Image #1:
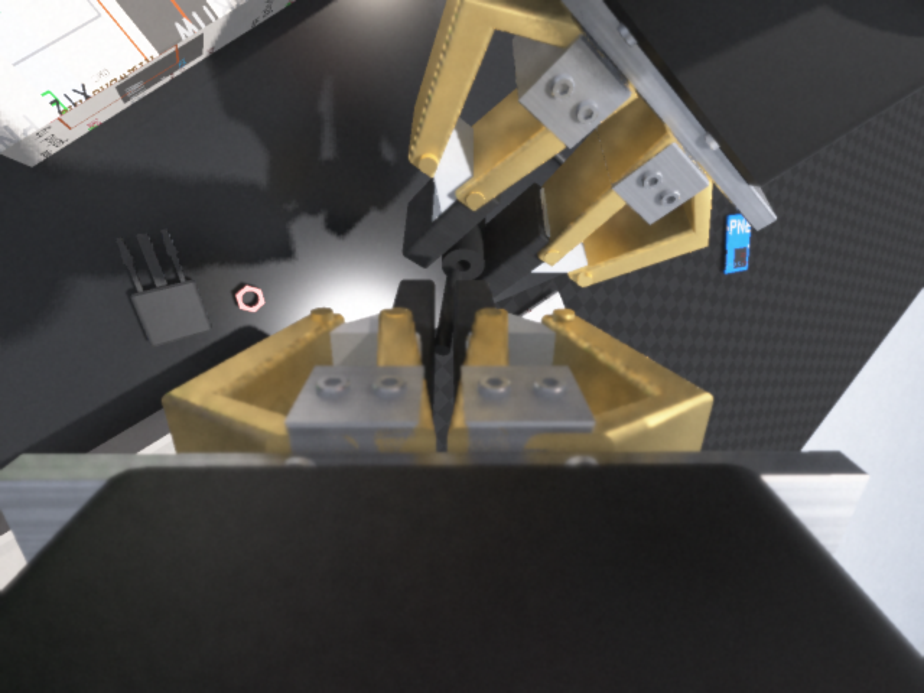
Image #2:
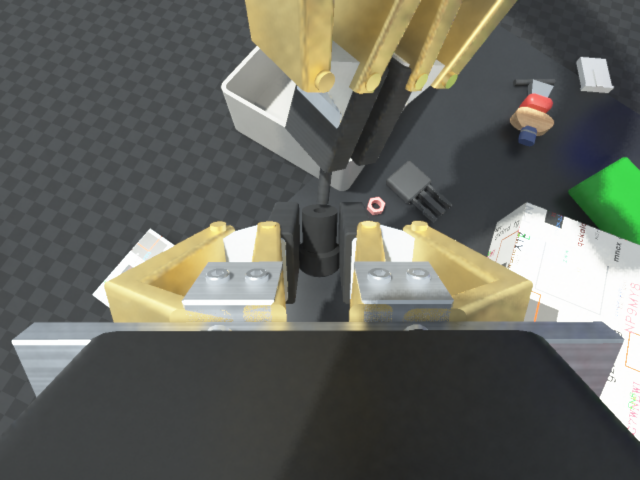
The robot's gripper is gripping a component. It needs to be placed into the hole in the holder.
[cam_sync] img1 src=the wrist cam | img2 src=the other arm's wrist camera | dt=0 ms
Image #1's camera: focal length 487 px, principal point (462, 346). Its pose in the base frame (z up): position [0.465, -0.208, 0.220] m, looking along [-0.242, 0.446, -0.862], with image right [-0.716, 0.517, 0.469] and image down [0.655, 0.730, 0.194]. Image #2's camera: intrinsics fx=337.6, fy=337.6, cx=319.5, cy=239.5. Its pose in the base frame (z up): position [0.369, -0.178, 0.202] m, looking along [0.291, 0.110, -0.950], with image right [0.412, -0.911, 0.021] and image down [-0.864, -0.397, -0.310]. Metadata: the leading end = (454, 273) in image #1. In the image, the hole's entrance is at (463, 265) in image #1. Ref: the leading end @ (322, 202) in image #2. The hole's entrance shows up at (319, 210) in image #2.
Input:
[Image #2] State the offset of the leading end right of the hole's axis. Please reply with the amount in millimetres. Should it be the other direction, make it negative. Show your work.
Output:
Leading end at (322, 202), hole at (319, 210)
Gap along the axis ≈ 1.8 mm
Pushed straight in, it lands at (322, 207)
Its miss has a component of 2.6 px right
Scale that way ≈ 2.76 px/mm
Offset = 2.6 / 2.76 = 0.9 mm
=> 0.9
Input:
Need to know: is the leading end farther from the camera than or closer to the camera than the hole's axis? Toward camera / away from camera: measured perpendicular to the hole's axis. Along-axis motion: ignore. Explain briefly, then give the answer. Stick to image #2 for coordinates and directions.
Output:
Image #2: leading end at (322, 202), hole at (319, 210)
Image #1: leading end at (454, 273), hole at (463, 265)
Let g be the gap along the axis, d the offset away from image #2's camera, and s the offset to the right in image #2
s ≈ 0.9 mm
In image #2 it looks 2.8 mm out along the axis: 0.93 g + 0.37 d = 2.8
In image #1 it looks -2.7 mm across the axis (right is positive): -0.68 d - 0.73 s = -2.7
Solving: g = 1.8 mm, d = 3.0 mm
=> farther
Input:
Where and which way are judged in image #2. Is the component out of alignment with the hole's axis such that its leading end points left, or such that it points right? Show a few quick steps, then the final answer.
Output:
Leading end at (322, 202)
10 mm back along its center line: (325, 175)
If it were straight, that would be at (322, 175)
The difference has a component of 2.6 px right
At about 2.84 px/mm, that's 2.6 / 2.84 = 0.9 mm
Its tail end leans asin(0.9 / 10) = 5° that way, so its leading end points left
=> left
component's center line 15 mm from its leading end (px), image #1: (448, 310)
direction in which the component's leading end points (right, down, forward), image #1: [0.10, -0.77, 0.63]
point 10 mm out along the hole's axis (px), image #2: (320, 183)
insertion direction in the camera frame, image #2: [-0.01, 0.89, 0.45]
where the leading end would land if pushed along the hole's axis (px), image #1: (454, 269)
